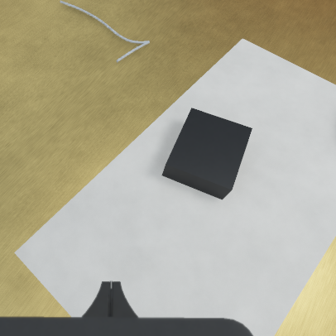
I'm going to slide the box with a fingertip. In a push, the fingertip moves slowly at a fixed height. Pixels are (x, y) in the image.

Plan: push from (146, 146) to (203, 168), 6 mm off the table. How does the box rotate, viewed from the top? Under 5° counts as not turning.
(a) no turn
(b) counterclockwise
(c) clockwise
b
